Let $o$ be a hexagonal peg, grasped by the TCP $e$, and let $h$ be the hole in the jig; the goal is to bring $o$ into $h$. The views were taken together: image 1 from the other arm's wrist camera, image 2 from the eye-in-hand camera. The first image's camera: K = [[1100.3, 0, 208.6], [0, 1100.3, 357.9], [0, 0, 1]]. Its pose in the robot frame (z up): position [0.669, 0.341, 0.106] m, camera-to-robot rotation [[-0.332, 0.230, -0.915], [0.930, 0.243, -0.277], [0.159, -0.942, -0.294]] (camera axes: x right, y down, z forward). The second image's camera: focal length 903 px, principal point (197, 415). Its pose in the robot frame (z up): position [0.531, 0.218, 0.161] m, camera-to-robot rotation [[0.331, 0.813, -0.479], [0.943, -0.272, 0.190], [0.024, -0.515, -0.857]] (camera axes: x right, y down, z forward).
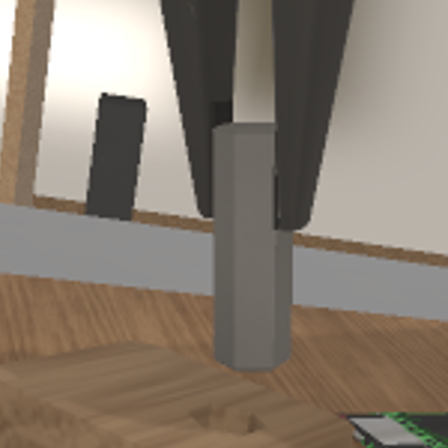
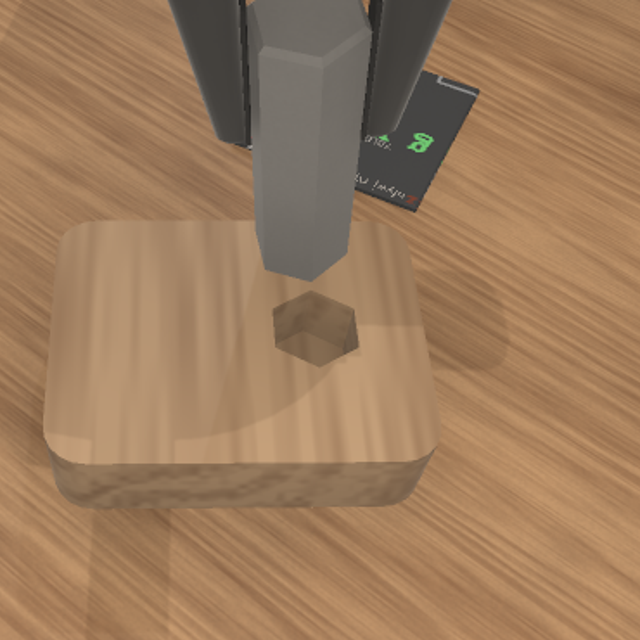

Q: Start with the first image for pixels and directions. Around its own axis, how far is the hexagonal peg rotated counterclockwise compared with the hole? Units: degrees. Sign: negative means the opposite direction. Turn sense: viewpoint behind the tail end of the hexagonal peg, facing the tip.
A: 8
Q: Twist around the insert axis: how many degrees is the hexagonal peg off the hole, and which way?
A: 8°, counterclockwise
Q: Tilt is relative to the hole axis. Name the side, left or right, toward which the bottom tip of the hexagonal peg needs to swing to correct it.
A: left
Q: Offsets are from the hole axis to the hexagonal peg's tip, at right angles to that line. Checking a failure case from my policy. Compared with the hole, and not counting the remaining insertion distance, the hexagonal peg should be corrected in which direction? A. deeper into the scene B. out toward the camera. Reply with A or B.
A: B
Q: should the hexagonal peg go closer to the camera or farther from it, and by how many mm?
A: closer to the camera, 11.3 mm
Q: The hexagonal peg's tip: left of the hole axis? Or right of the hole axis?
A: Right
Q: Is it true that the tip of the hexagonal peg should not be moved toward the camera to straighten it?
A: No
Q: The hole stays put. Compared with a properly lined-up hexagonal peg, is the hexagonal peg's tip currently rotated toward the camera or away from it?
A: The tip is rotated 2° away from the camera.
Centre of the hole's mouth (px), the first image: (227, 419)
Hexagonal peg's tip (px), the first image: (252, 361)
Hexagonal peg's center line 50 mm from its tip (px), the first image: (254, 148)
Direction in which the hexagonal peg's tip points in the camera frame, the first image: [0.00, 0.95, 0.33]
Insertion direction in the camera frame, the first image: [-0.16, 0.94, 0.29]
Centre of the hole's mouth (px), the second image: (315, 327)
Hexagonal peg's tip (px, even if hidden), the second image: (300, 244)
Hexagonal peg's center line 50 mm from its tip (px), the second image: (307, 41)
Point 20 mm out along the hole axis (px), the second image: (330, 260)
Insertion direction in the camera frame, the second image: [-0.02, 0.51, 0.86]
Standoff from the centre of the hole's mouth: 11.3 mm
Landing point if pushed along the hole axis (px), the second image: (293, 282)
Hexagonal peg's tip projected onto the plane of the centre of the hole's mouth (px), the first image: (244, 406)
